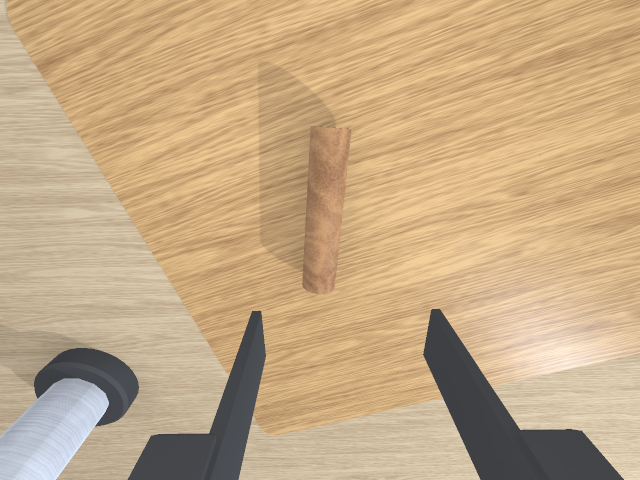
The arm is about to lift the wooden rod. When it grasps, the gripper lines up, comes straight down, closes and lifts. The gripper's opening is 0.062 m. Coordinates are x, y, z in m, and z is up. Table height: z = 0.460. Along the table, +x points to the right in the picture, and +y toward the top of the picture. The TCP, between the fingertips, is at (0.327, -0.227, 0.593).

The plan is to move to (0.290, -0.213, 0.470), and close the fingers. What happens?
A finger hits the wooden rod on the way in.

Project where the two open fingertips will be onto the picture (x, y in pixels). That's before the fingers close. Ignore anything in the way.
(243, 209) and (323, 208)

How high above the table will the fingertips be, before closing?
0.010 m

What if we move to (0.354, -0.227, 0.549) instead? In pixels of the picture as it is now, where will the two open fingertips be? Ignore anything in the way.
(329, 275) and (446, 274)

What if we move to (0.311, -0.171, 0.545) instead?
(239, 166) and (372, 166)

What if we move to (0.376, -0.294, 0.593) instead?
(377, 444) and (507, 443)

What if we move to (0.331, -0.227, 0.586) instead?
(276, 321) and (429, 319)
